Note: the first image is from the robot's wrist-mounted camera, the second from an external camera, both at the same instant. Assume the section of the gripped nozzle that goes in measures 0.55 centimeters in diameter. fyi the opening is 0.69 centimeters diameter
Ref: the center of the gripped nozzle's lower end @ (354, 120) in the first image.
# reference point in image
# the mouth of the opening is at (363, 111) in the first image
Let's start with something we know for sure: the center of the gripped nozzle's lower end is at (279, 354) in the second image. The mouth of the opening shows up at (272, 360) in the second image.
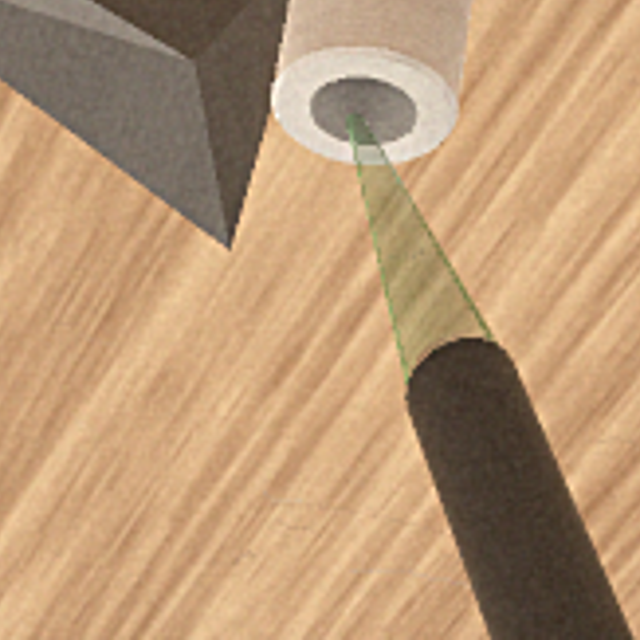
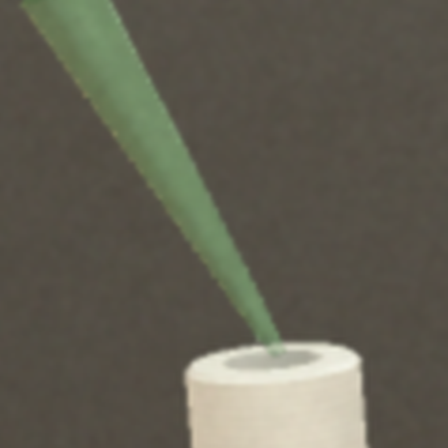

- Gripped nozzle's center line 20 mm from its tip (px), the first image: (421, 287)
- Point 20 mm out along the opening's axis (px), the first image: (317, 389)
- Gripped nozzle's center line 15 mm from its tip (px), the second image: (165, 165)
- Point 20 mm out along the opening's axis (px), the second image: (248, 67)
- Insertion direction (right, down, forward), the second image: [0.05, 0.98, 0.21]
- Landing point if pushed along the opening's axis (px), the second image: (279, 360)
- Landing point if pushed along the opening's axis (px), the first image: (355, 114)
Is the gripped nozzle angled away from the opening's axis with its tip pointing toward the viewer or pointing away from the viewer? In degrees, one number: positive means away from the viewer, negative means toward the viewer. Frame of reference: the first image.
25.8
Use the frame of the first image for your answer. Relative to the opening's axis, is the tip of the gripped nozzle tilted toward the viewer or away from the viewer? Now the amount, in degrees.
25.8° away
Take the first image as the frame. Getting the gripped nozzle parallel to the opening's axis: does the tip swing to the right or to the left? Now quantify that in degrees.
15.3° right
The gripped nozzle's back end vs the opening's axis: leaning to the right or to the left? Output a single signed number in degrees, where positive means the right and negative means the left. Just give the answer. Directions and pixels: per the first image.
15.3
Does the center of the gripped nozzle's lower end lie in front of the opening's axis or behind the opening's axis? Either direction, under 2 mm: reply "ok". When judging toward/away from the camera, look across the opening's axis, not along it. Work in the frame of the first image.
ok
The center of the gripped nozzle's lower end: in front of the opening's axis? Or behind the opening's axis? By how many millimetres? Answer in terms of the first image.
0.5 mm behind
